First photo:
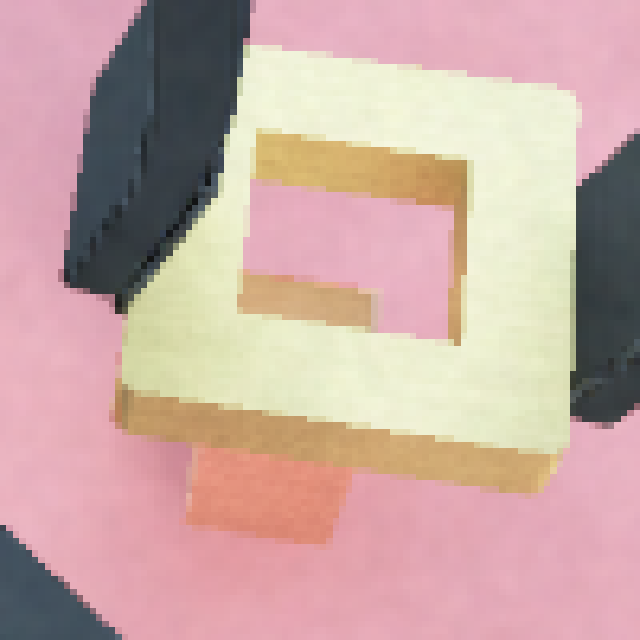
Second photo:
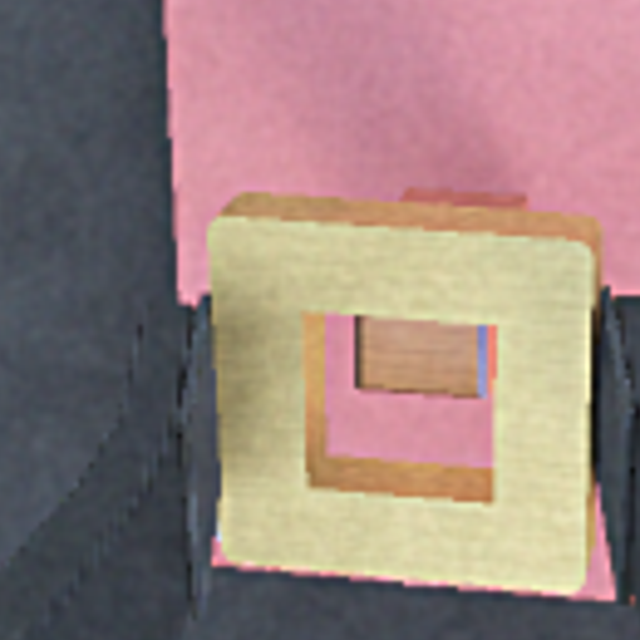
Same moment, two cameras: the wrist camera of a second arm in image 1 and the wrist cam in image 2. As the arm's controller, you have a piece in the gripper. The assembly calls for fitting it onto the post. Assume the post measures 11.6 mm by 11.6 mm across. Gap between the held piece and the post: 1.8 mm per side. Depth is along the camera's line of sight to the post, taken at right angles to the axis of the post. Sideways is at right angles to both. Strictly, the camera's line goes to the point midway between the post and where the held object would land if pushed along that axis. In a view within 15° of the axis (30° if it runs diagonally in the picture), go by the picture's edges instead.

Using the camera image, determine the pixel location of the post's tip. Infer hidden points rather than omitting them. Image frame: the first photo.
(300, 338)

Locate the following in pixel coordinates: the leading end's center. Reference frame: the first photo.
(341, 281)

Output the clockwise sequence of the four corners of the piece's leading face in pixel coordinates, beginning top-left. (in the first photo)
(156, 84), (558, 140), (547, 500), (109, 433)

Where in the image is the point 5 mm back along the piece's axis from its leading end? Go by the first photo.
(353, 245)

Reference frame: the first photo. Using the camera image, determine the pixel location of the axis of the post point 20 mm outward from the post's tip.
(342, 193)

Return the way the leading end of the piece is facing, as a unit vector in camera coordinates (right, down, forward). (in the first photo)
[-0.01, 0.54, 0.84]

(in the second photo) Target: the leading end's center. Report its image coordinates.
(416, 376)

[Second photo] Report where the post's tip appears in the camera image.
(418, 336)

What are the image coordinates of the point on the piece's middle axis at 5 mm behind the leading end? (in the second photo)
(403, 401)

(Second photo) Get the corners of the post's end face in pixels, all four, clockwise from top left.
(360, 276), (477, 285), (476, 394), (362, 385)

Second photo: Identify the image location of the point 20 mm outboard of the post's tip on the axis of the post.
(363, 433)

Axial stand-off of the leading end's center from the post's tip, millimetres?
9 mm

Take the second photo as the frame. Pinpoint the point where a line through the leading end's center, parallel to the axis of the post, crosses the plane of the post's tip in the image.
(438, 337)

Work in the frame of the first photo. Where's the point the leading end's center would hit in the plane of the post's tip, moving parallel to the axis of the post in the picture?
(323, 341)

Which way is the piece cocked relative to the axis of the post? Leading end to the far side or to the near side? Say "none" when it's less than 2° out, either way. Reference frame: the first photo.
none

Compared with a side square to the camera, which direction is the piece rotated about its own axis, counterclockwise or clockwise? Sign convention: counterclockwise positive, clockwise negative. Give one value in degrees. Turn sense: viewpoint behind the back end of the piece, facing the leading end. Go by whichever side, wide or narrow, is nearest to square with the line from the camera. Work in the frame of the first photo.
10

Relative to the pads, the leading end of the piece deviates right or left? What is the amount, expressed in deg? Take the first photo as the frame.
13° right
